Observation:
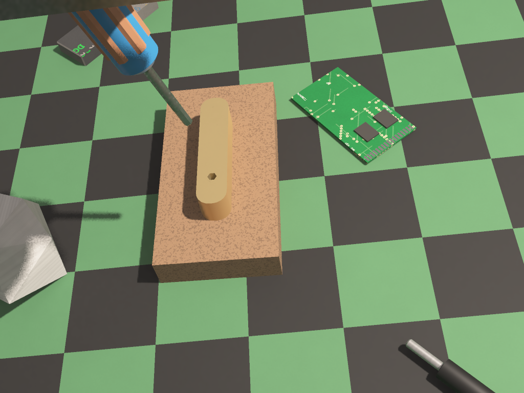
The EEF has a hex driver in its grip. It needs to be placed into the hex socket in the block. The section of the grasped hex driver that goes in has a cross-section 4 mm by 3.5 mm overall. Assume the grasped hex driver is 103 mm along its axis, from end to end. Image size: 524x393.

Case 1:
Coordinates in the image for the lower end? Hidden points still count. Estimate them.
(188, 122)

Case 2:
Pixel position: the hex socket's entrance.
(211, 176)

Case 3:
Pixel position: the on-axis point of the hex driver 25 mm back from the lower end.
(158, 84)

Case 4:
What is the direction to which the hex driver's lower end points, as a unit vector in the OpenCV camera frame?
[0.39, 0.53, 0.75]

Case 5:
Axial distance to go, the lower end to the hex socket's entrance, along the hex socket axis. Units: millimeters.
44.3 mm

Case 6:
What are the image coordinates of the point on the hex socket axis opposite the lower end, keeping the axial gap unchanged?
(193, 114)

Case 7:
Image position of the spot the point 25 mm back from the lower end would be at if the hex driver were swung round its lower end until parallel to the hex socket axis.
(175, 80)

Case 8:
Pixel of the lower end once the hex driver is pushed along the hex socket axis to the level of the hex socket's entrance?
(207, 184)

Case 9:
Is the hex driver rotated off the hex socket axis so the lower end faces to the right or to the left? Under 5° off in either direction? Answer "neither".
Right

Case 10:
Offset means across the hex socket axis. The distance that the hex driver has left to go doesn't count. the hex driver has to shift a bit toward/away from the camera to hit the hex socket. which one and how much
away, 4.1 mm

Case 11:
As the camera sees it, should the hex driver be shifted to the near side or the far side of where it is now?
the far side

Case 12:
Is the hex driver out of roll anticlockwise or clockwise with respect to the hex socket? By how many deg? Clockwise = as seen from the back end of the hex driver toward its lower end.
Can't tell exactly from this view: somewhere between 9° clockwise and 27° anticlockwise. I'd look again from closer, or from another side.
